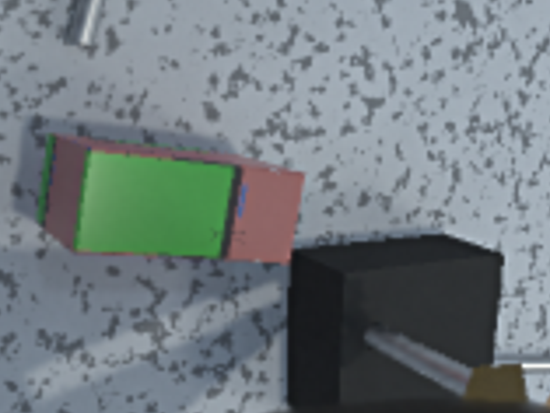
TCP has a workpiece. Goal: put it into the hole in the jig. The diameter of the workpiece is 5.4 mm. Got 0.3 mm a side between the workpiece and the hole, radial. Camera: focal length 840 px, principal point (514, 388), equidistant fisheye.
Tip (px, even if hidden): (373, 334)
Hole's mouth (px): (375, 335)
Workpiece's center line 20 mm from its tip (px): (430, 363)
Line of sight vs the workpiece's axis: 40 deg
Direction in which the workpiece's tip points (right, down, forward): [-0.69, -0.34, 0.64]
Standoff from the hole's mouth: 3 mm
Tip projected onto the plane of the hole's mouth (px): (365, 330)
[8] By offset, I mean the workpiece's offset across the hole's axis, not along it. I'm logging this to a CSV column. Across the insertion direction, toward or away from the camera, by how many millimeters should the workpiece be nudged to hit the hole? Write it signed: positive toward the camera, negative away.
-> -3
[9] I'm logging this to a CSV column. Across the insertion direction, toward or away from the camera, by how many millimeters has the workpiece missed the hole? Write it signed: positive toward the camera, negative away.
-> 3
